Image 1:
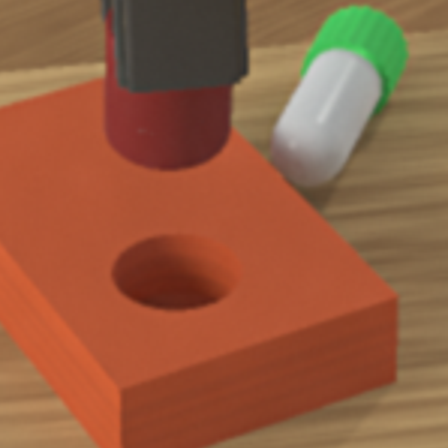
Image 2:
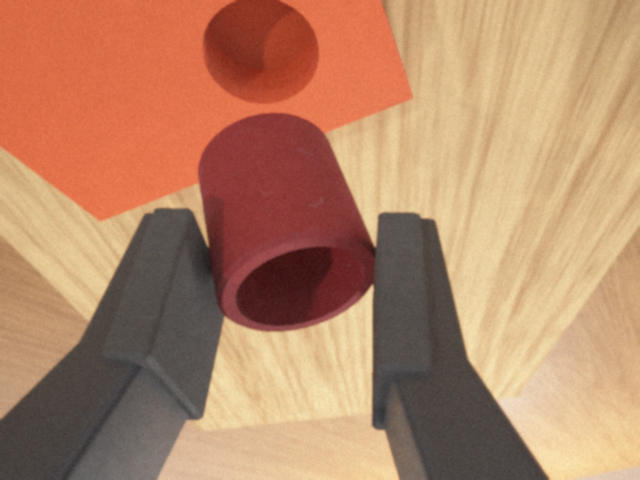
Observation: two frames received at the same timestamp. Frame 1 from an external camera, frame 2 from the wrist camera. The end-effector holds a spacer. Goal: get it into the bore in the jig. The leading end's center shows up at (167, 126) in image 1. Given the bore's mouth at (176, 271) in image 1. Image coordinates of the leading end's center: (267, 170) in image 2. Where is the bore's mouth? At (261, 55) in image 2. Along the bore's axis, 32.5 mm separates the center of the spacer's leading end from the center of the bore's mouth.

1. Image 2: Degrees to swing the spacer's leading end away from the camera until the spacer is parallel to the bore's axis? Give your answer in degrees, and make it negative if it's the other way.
-3
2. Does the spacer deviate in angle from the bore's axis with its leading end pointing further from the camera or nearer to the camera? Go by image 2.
Further
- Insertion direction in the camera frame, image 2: [-0.08, -0.79, 0.61]
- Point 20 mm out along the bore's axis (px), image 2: (261, 116)
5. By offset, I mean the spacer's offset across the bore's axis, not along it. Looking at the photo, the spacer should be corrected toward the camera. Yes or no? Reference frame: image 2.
Yes
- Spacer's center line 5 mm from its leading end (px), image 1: (168, 105)
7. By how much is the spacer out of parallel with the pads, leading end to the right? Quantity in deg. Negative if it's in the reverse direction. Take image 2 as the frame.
-19
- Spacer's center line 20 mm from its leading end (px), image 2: (294, 264)
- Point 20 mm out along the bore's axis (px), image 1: (175, 181)
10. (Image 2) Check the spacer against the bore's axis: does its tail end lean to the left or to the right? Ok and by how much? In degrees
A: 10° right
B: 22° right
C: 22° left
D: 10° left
A
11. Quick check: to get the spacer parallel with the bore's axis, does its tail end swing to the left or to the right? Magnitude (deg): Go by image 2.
Left, 10°
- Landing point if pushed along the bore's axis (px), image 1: (170, 275)
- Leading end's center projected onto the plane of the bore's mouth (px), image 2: (266, 60)
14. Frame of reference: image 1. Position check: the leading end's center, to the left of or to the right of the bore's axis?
Left
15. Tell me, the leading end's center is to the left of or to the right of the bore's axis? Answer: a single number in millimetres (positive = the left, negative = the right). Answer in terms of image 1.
1
